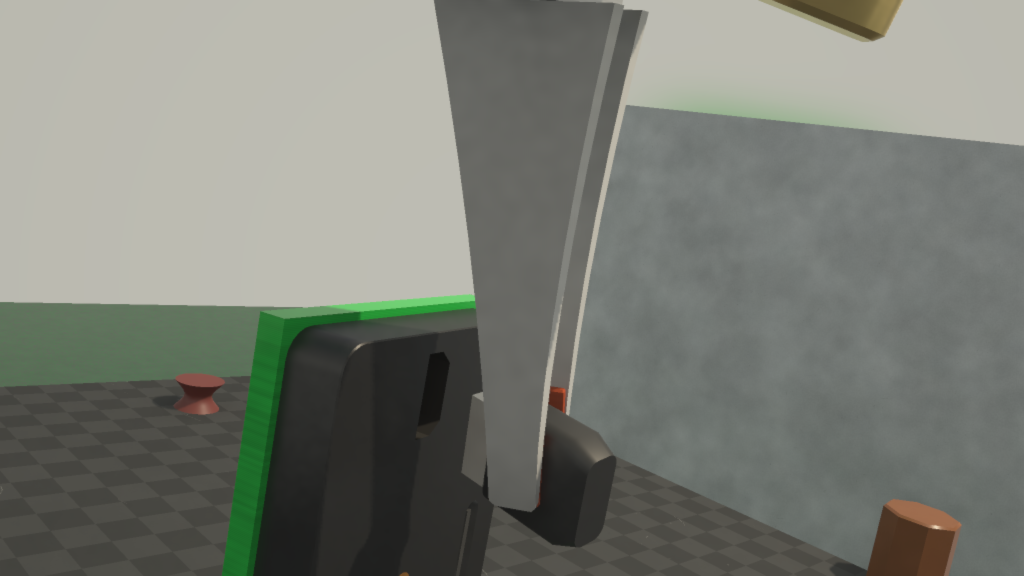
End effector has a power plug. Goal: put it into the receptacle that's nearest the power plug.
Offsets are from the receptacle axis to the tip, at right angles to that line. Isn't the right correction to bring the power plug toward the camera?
Yes
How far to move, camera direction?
5.4 mm toward the camera.
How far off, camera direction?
5.4 mm too far from the camera.
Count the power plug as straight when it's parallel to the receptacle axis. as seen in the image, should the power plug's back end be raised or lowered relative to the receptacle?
it should be raised.
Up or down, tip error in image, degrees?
Up 11°
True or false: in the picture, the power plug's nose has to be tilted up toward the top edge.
False
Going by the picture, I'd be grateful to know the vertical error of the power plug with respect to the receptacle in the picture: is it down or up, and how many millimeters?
Down, 4.3 mm
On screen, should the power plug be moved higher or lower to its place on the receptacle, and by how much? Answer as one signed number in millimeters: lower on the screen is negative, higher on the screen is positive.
+4.3 mm
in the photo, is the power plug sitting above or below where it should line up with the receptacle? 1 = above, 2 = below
2
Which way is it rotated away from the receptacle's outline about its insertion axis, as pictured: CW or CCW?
CCW
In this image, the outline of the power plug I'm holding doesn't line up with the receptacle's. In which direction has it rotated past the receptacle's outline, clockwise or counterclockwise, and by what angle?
Counterclockwise, 11°.
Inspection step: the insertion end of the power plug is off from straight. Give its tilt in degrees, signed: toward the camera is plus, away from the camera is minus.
-12°
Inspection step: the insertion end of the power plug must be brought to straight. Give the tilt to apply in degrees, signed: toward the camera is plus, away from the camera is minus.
12°
